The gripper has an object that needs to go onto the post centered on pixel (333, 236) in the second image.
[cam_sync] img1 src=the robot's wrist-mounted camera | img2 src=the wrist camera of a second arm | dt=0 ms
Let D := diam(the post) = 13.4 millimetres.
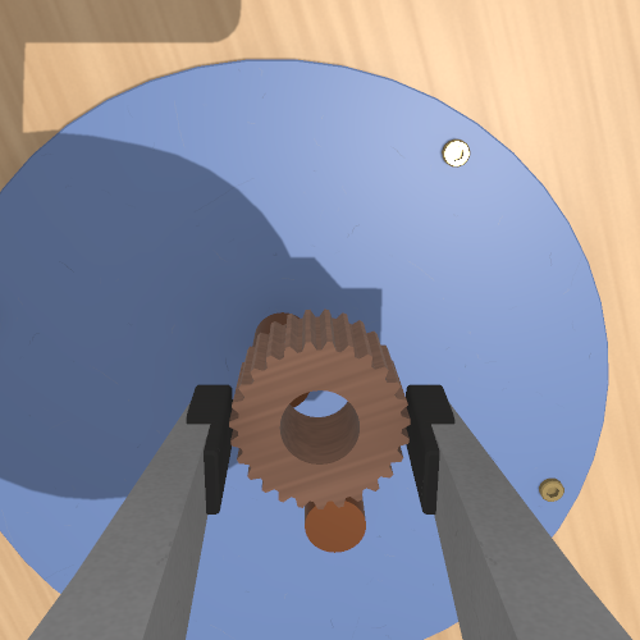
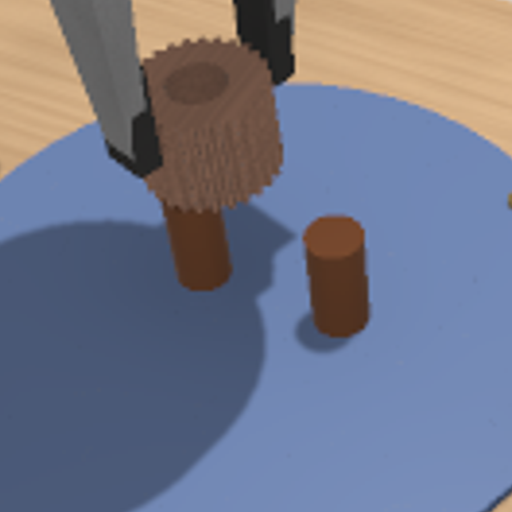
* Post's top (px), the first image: (335, 526)
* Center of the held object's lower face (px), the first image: (317, 384)
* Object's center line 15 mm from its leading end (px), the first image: (319, 414)
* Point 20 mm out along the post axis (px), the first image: (339, 587)
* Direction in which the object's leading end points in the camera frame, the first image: [0.00, -0.25, 0.97]
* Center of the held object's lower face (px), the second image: (213, 164)
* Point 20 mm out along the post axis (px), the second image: (326, 161)
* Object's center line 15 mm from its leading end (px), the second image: (201, 106)
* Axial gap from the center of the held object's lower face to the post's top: 2 mm
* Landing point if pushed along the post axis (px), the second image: (214, 172)
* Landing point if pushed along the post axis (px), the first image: (317, 380)
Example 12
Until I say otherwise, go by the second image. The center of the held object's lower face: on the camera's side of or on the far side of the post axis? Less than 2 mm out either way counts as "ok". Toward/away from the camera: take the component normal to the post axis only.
Far side
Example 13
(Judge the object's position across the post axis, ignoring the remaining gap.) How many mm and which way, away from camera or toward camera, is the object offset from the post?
25 mm away from the camera.
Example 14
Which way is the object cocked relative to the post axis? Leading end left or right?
Right
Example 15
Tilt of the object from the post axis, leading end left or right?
Right
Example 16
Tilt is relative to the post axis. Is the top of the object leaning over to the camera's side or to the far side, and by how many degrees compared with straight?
To the far side, 2 degrees.
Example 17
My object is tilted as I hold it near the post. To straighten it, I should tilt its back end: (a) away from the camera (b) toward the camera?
b
